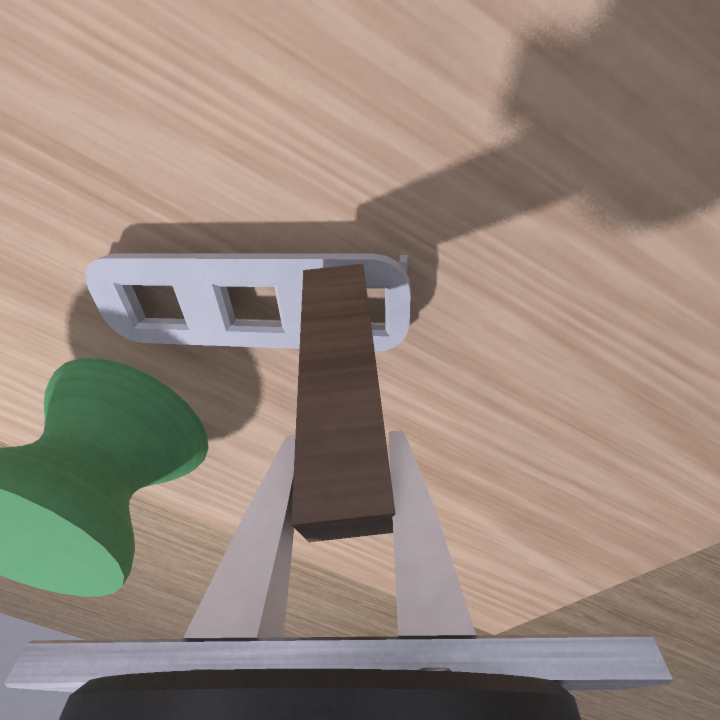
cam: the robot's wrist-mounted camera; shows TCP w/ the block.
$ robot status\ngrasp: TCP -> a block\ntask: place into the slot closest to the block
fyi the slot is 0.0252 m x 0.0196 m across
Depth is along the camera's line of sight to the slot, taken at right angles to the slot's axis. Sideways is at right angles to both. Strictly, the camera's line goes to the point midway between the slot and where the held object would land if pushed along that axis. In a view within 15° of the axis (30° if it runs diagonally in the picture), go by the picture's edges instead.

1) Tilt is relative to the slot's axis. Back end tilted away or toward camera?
away

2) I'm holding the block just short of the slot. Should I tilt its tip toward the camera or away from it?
Away from the camera.

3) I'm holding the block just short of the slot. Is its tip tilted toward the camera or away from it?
Toward the camera.

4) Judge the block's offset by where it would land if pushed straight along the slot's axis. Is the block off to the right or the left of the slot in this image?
The left

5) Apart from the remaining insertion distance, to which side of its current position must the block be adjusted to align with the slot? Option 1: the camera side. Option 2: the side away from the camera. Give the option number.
2

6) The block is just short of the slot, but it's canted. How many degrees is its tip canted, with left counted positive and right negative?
+18.3°

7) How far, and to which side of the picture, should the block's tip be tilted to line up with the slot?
18.3° to the right
